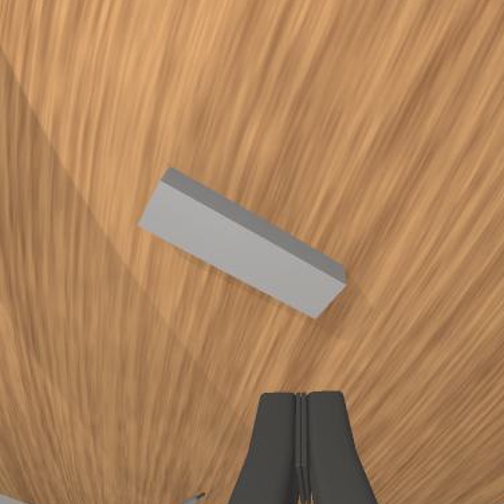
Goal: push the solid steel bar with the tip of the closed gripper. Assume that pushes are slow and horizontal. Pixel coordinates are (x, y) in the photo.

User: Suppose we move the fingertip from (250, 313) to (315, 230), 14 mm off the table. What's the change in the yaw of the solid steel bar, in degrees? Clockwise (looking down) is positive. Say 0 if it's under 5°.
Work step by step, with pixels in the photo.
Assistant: In the photo, it goes mostly up.
The center of mass is at (245, 245).
The push's line passes right of the center of mass.
Pushing up, right of the center of mass, turns it counterclockwise.
Answer: -49
